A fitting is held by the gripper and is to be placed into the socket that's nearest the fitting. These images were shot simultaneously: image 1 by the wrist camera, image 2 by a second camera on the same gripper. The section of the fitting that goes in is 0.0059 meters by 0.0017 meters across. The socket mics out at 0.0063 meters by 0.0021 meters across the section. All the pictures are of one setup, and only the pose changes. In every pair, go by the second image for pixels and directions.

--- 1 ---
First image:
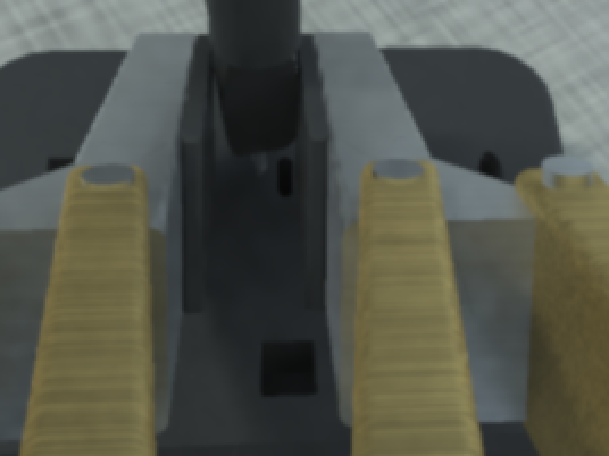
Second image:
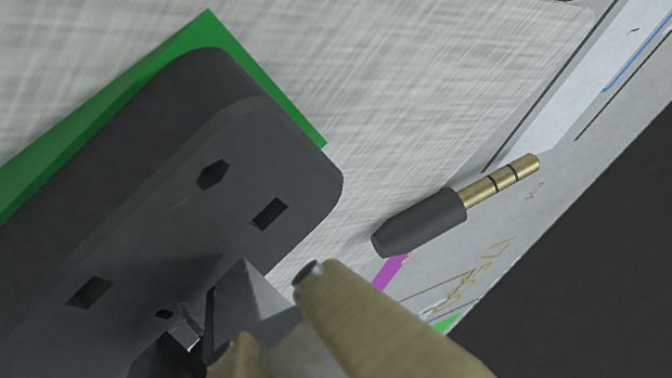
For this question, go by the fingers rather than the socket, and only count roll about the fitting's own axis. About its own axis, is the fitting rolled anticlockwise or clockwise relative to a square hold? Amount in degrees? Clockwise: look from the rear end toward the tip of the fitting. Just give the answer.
9 degrees anticlockwise

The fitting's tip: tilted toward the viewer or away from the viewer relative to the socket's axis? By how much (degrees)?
2 degrees toward

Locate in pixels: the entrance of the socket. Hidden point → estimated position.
(164, 314)

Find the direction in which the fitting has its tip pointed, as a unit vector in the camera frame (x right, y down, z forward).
[-0.65, -0.67, 0.36]

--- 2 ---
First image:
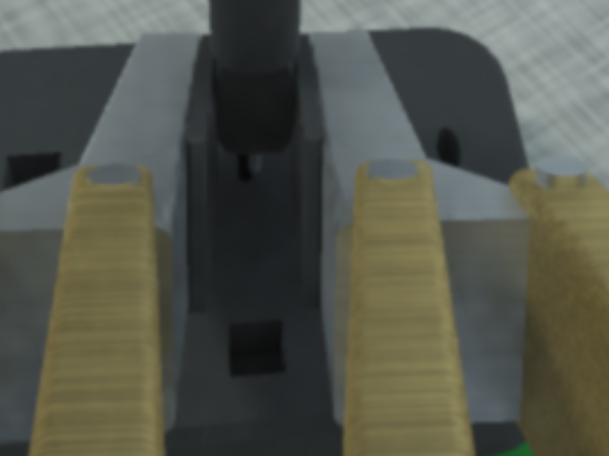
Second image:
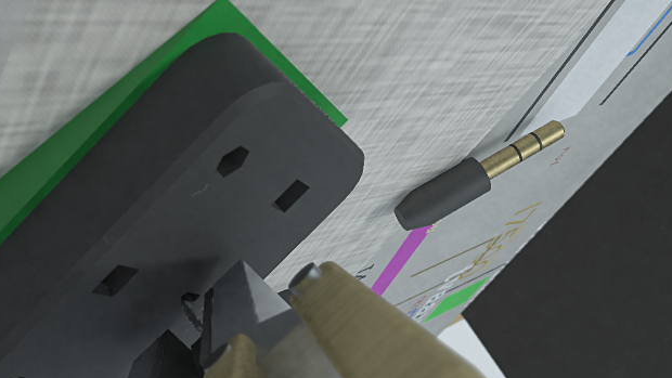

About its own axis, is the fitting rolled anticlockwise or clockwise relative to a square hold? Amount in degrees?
0 degrees

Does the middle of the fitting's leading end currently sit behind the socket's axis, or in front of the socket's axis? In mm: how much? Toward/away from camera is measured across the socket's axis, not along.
0.4 mm in front

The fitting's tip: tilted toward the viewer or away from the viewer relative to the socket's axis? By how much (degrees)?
0 degrees

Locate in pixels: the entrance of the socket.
(190, 297)

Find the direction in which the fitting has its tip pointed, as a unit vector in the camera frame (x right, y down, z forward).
[-0.62, -0.69, 0.38]

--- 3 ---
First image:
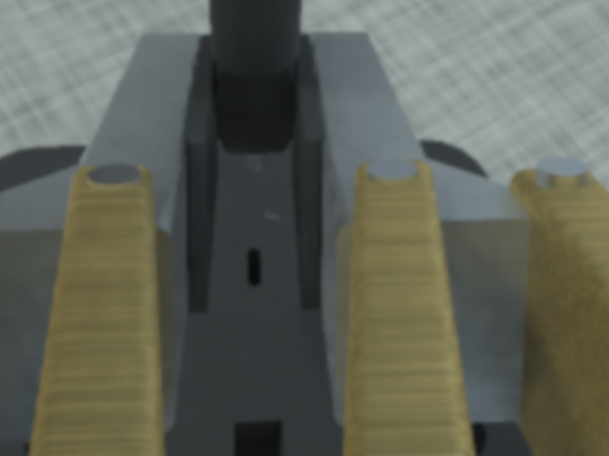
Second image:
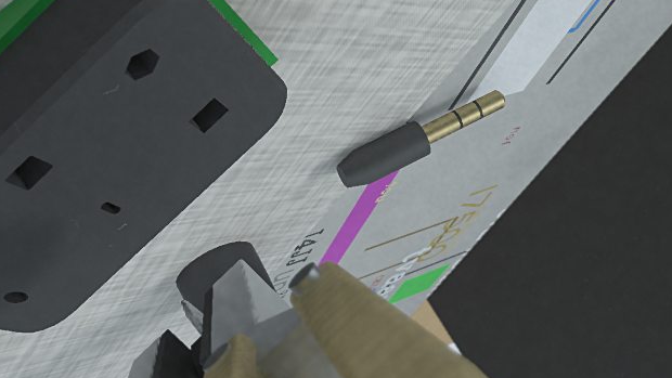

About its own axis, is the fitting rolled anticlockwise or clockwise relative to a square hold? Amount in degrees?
1 degree anticlockwise

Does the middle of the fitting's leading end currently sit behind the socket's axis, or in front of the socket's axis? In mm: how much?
0.7 mm behind

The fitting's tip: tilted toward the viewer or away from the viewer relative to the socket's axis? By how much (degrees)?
0 degrees

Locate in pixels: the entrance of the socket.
(110, 208)

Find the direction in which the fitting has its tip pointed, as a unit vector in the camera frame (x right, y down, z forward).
[-0.62, -0.68, 0.39]

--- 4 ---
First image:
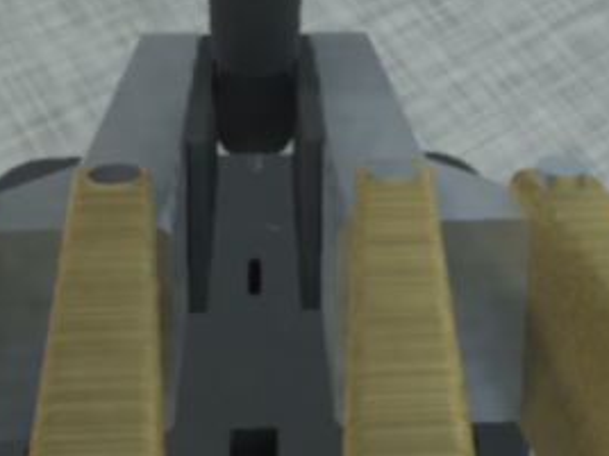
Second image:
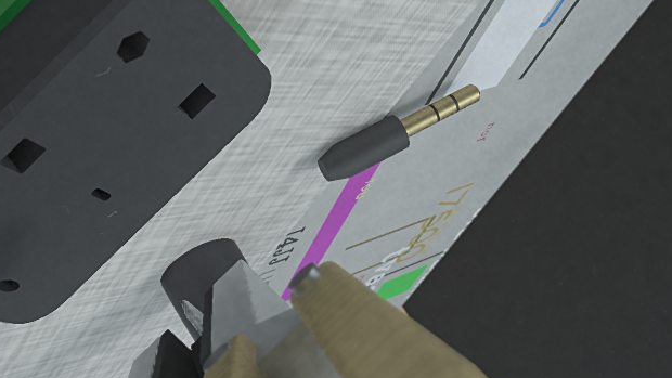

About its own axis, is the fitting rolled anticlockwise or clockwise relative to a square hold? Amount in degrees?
0 degrees

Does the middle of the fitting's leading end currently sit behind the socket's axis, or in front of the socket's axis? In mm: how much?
0.0 mm

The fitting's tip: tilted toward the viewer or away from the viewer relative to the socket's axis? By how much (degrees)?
0 degrees

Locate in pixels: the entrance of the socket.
(101, 194)

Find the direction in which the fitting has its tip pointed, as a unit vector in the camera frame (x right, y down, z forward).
[-0.62, -0.68, 0.39]

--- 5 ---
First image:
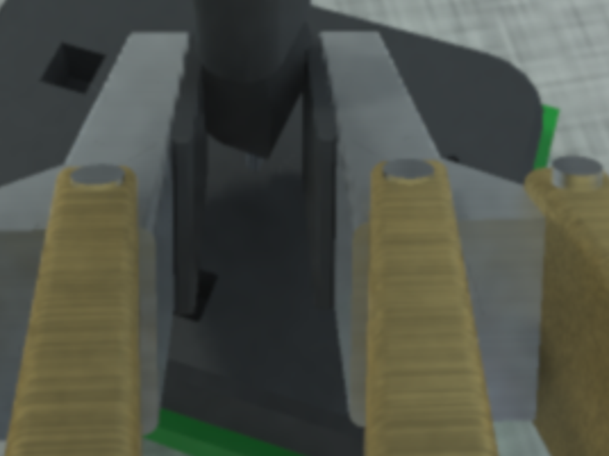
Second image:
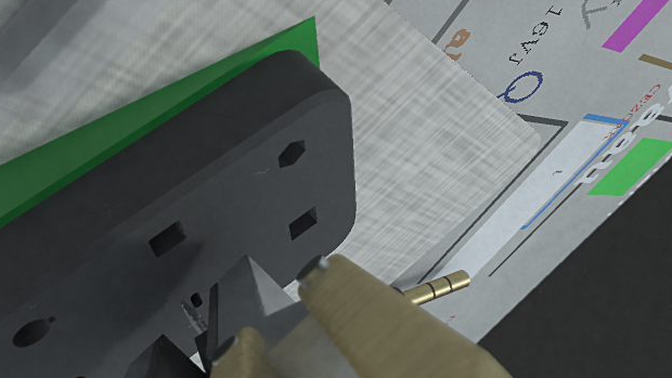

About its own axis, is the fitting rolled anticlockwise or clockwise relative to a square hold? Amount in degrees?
24 degrees clockwise

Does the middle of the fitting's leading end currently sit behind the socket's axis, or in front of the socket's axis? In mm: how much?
8.0 mm in front

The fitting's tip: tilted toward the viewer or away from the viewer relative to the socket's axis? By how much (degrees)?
1 degree toward

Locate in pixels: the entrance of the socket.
(196, 300)

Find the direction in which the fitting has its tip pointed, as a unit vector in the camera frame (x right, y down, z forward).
[-0.62, -0.66, 0.42]

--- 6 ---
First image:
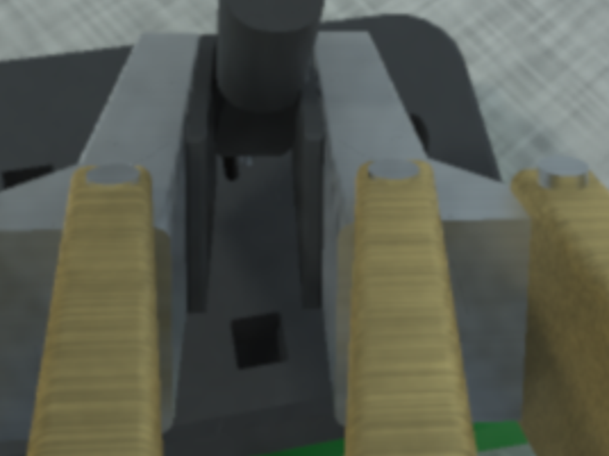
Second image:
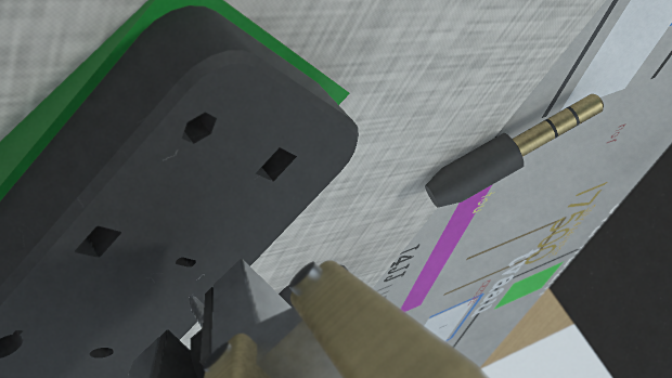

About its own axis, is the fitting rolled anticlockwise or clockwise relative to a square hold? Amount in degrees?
1 degree anticlockwise

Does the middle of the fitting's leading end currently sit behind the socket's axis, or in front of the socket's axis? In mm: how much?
3.4 mm in front

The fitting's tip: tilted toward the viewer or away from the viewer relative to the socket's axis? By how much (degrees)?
4 degrees away

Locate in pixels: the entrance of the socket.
(186, 262)

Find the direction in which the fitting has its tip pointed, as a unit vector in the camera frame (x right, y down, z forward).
[-0.50, -0.68, 0.53]
